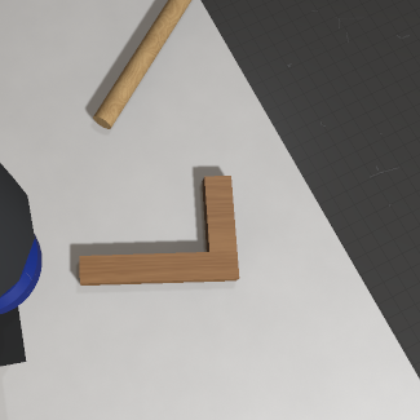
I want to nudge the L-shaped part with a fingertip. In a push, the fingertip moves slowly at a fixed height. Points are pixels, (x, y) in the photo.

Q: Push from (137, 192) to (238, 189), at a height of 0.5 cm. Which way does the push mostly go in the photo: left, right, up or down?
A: right

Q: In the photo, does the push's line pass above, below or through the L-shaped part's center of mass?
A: Above it

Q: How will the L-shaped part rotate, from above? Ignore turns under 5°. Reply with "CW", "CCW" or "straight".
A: CW
